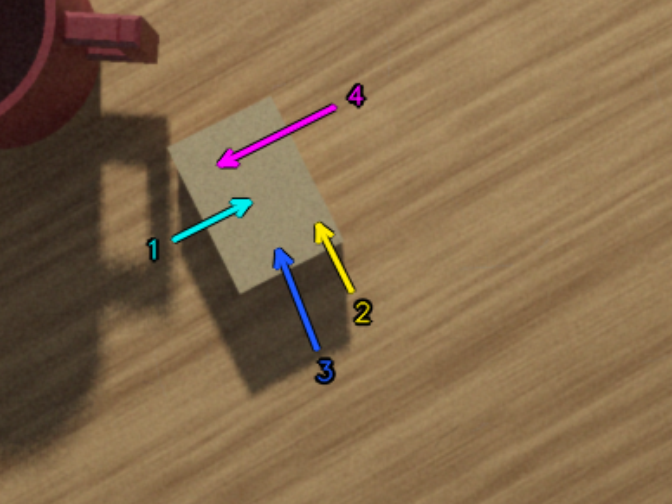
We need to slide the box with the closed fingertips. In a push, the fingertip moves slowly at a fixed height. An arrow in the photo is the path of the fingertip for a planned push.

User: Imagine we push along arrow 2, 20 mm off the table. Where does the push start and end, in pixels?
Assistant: From [351, 290] to [318, 225]

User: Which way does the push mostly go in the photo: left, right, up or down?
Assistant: up

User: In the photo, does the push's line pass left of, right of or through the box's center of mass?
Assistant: Right of it

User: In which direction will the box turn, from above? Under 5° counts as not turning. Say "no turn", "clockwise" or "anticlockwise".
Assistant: anticlockwise
